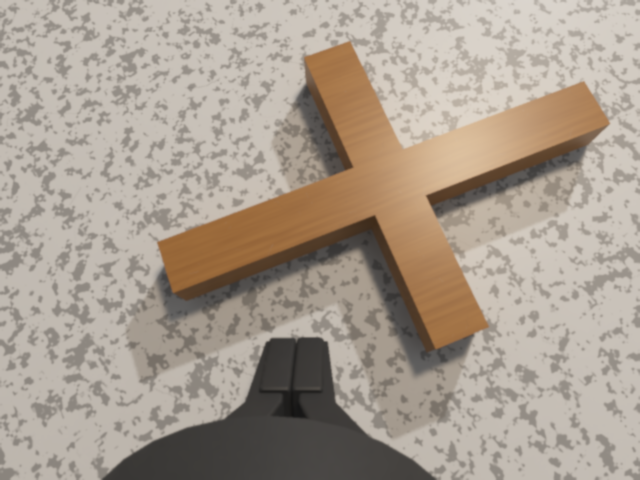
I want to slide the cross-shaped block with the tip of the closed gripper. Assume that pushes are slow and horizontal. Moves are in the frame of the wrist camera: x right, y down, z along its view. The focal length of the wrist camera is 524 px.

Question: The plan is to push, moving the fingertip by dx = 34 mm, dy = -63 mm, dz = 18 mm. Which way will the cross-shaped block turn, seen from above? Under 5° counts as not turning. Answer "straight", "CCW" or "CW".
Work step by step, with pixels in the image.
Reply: The push goes from [297, 361] to [401, 160].
In the image, it goes mostly up.
The center of mass is at [386, 190].
The push's line passes through the center of mass.
Pushing up, through the center of mass, slides it with almost no turn.
Answer: straight

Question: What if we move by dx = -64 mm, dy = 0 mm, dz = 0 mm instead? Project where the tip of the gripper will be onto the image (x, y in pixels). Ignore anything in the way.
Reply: [86, 361]

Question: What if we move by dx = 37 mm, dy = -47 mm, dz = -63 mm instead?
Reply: [484, 182]

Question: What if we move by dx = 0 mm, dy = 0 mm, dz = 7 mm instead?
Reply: [298, 355]
